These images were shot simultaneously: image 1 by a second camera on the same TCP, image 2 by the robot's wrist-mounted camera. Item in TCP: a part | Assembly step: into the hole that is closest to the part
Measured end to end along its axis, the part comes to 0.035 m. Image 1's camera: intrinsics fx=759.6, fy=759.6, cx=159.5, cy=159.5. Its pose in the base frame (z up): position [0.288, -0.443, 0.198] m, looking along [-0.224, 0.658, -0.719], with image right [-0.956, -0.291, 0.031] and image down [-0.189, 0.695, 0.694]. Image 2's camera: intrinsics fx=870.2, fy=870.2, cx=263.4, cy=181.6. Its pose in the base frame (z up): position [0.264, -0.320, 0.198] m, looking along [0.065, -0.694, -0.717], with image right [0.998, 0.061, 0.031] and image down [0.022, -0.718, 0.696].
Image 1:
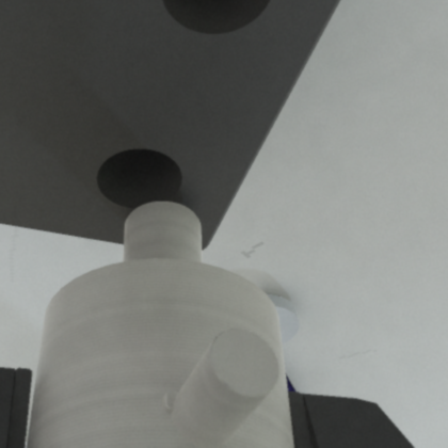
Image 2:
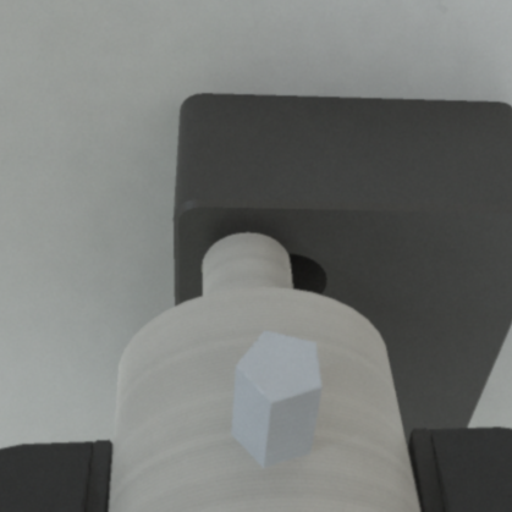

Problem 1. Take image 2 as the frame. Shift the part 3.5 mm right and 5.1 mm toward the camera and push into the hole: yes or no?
No. That move goes the wrong way. Swing the part's rear end 2.1° left, pivoting on its tip. Move the part 3.5 mm right and 5.1 mm away from the camera. Then slide it straight in.
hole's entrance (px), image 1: (139, 179)
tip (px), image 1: (162, 225)
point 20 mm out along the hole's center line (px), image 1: (142, 344)
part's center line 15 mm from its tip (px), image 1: (161, 346)
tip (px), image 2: (245, 262)
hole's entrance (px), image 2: (282, 282)
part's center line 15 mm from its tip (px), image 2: (255, 395)
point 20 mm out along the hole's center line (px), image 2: (293, 466)
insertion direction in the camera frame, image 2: [-0.03, -0.70, 0.72]
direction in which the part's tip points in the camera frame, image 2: [-0.07, -0.67, 0.74]
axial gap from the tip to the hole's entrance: 1.4 mm
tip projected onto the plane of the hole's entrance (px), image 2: (245, 250)
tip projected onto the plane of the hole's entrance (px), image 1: (162, 215)
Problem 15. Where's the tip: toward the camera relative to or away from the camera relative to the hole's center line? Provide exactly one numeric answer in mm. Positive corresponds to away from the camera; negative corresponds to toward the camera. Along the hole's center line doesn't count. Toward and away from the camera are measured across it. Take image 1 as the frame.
+5.8
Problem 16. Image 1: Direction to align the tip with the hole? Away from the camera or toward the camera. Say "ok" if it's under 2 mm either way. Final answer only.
toward
